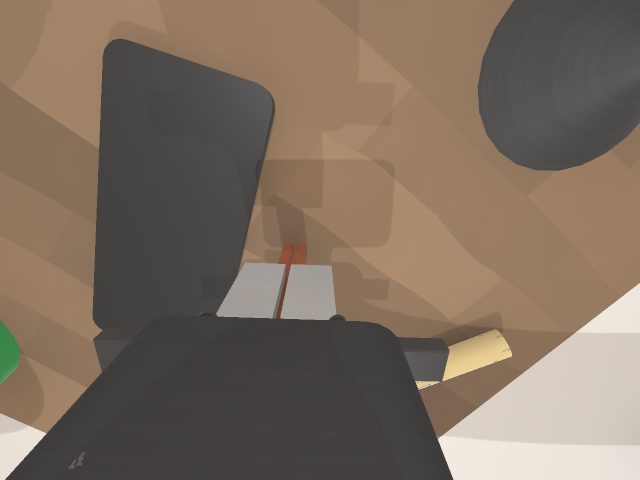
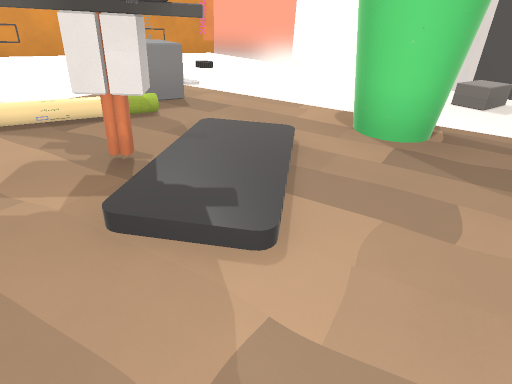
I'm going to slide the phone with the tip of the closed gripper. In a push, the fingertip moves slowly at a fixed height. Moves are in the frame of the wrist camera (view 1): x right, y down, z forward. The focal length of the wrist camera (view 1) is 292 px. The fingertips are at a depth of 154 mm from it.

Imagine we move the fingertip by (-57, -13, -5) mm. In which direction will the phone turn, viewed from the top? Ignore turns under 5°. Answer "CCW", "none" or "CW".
none

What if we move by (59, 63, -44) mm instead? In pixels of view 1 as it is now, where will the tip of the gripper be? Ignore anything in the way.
(441, 424)
